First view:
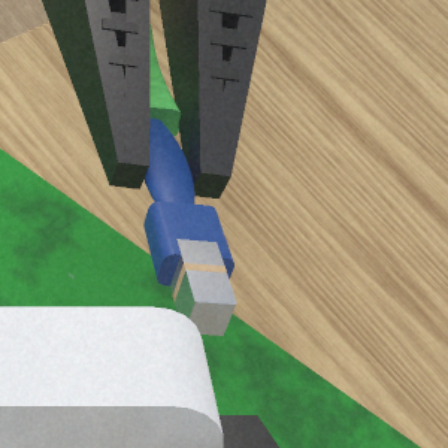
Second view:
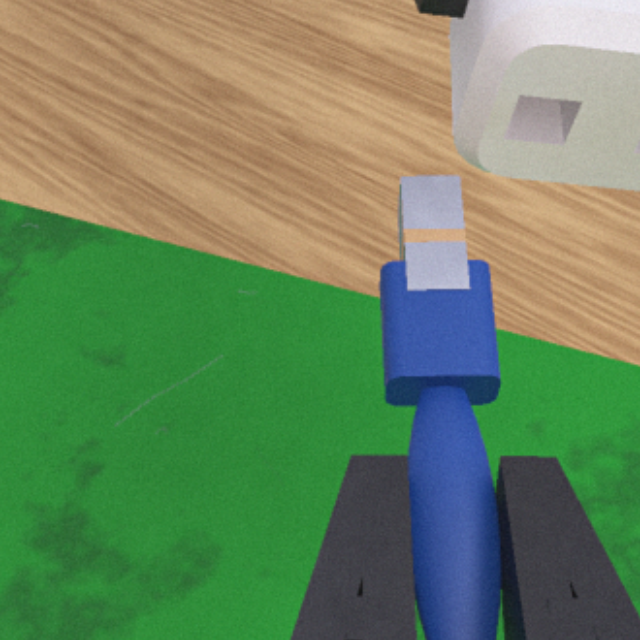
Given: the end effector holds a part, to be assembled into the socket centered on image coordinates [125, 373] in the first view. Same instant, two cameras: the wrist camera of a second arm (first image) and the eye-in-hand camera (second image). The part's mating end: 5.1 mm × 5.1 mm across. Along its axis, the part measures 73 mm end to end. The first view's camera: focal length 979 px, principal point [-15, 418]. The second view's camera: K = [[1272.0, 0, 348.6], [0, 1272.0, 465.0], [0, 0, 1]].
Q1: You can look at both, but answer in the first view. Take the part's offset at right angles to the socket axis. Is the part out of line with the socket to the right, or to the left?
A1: right
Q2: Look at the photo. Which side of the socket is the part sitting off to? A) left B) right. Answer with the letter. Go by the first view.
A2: B
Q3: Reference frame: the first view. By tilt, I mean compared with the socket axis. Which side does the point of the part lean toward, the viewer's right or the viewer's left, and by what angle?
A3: The viewer's right, 2°
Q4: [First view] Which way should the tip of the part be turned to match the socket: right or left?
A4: Left
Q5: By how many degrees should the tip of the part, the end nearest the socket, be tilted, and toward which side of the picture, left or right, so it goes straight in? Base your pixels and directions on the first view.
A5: 2° to the left
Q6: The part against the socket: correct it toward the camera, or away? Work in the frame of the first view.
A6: toward the camera
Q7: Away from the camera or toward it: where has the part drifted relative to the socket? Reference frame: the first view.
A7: Away from it
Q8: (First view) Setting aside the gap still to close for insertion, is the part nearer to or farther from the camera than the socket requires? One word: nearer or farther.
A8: farther
